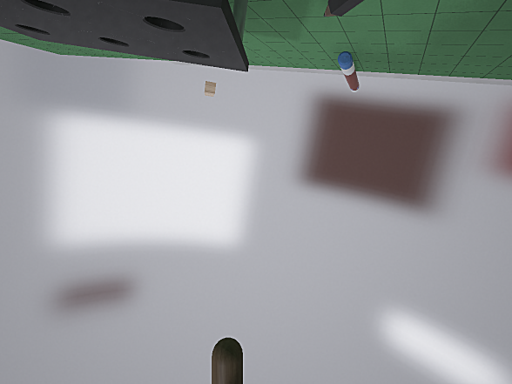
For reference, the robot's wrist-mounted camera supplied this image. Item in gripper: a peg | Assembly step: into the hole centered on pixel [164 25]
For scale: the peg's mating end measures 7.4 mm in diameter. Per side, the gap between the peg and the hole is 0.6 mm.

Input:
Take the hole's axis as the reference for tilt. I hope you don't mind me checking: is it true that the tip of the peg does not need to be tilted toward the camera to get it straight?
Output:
No
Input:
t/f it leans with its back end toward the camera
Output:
true
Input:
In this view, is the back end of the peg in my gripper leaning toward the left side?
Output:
No
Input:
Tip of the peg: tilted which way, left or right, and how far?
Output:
6.5° to the left
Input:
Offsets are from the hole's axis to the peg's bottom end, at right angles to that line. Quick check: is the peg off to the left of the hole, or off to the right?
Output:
It's off to the right.
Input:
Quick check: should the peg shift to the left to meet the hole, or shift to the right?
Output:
It should shift to the left.
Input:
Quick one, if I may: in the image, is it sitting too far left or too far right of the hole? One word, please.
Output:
right
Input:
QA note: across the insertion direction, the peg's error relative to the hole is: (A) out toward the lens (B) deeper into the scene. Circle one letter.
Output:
A
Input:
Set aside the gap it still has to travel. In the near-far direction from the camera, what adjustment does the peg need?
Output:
Move it farther from the camera.
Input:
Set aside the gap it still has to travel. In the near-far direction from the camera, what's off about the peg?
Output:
It's too near the camera.
